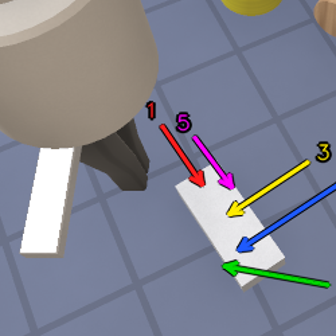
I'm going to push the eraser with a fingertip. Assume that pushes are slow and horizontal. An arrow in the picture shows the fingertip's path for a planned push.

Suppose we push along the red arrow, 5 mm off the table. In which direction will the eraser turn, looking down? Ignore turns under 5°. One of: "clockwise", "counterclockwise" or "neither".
neither
